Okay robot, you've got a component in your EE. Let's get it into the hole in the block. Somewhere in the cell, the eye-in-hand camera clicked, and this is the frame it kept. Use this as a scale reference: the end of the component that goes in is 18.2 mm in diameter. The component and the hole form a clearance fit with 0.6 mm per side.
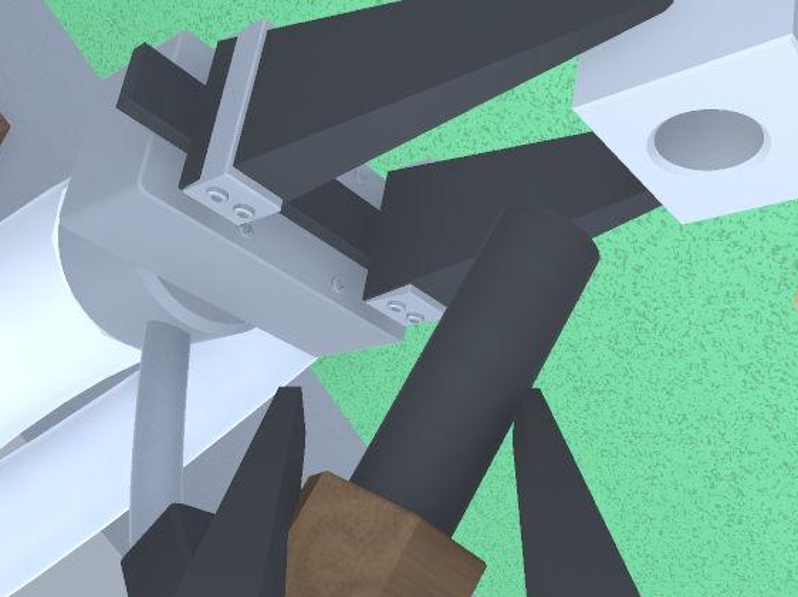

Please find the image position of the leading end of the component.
(549, 237)

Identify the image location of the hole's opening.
(707, 146)

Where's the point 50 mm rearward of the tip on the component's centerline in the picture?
(404, 500)

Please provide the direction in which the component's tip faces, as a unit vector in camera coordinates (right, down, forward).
[0.48, -0.86, 0.20]

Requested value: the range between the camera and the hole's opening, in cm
18.5 cm

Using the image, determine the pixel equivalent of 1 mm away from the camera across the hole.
3.3

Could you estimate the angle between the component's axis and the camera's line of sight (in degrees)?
65°

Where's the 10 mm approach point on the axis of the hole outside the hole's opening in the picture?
(703, 194)

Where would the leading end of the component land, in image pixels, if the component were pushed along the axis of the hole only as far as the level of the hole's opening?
(570, 91)

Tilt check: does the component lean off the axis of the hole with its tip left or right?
right

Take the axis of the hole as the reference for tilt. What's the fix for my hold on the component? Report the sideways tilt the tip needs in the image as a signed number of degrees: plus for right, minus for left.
-19°

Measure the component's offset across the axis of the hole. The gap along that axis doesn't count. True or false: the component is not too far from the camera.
True

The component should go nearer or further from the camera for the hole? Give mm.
Further, 14.1 mm.

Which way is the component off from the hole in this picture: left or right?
left

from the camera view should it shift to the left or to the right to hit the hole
to the right

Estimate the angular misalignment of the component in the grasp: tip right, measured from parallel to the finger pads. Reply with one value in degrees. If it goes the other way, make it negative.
28
